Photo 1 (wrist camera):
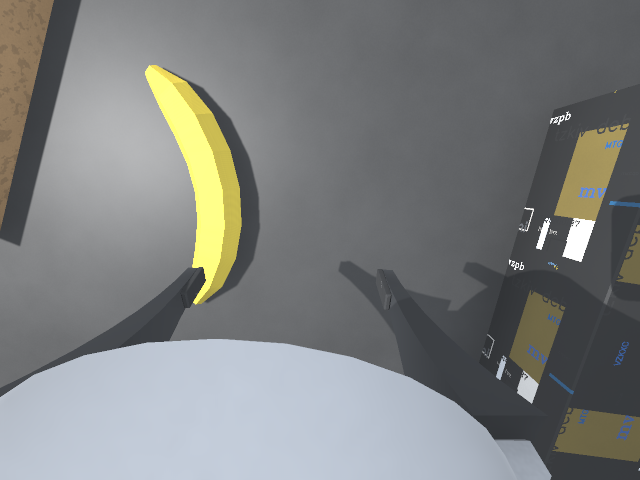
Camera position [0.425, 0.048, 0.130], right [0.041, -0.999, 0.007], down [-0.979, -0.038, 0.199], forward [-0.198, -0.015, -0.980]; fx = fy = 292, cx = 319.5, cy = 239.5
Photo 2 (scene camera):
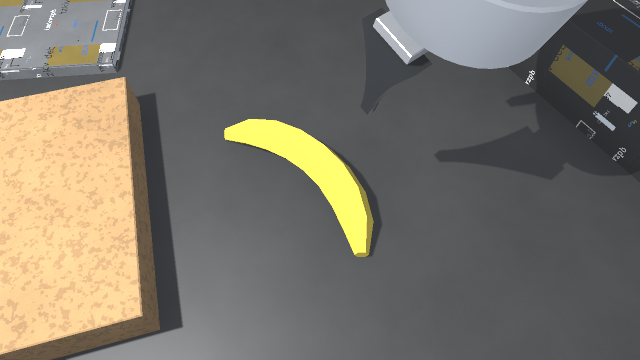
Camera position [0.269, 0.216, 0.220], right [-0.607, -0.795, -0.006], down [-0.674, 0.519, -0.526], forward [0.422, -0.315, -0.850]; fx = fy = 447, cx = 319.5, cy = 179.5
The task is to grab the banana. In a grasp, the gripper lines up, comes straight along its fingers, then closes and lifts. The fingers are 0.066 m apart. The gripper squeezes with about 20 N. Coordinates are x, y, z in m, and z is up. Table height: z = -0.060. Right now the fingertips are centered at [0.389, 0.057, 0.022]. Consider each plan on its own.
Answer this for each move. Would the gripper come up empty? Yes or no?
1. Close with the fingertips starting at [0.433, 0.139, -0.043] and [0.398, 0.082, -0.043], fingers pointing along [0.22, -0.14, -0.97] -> Yes
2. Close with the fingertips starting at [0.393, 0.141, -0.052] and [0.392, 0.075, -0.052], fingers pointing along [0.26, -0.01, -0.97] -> No
